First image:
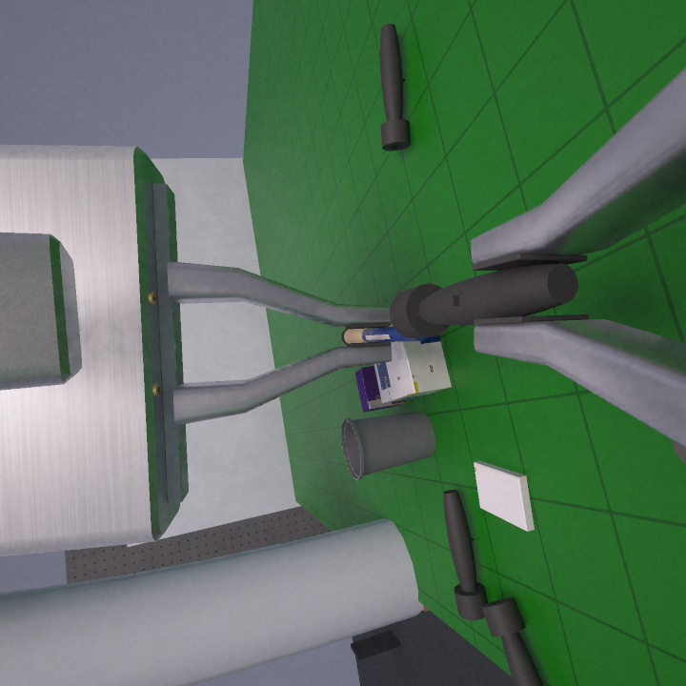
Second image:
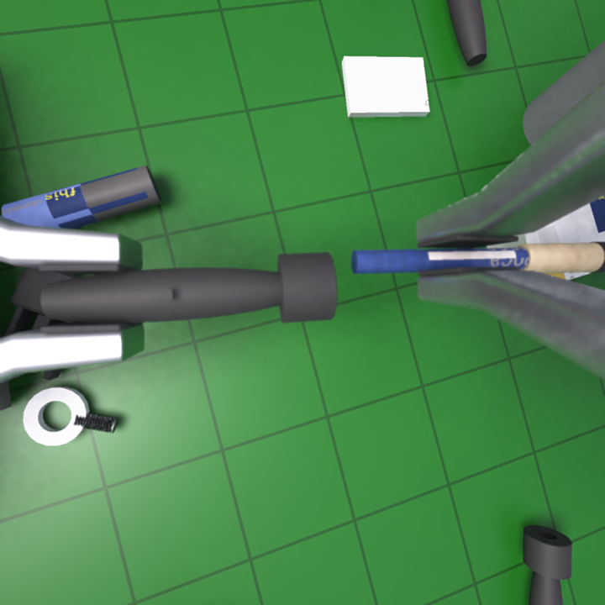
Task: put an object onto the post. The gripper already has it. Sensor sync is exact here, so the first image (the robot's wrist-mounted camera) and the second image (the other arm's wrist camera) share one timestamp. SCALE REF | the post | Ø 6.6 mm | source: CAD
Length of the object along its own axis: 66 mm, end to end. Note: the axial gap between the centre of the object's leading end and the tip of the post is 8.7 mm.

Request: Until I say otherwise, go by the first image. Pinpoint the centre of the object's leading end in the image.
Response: [411, 313]

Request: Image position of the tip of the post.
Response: [420, 332]

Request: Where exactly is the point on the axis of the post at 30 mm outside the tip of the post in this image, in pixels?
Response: [467, 329]

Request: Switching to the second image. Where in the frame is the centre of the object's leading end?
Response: [329, 286]

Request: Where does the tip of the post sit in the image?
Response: [354, 262]

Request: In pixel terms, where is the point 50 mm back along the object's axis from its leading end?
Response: [124, 297]

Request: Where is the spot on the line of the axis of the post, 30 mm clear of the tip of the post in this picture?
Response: [245, 264]

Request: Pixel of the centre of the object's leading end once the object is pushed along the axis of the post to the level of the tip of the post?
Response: [362, 285]

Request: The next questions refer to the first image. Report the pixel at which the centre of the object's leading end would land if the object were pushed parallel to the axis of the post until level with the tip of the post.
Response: [400, 315]

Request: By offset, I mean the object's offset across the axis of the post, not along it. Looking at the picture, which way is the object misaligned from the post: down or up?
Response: Up

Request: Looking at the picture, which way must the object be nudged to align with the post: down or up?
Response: Down

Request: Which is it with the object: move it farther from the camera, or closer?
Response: Move it farther from the camera, 7 mm.

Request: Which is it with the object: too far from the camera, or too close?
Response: Too close to the camera, 7 mm.

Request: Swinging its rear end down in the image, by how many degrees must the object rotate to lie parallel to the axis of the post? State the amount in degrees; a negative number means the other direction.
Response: 1

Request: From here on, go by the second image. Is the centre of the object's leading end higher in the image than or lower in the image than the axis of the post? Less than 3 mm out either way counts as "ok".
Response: lower
